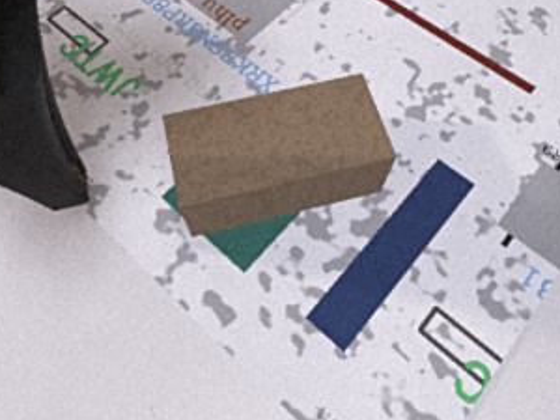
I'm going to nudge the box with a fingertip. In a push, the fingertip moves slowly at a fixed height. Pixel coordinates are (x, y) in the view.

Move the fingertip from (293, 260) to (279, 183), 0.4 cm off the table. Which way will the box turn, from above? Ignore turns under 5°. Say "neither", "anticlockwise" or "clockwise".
neither
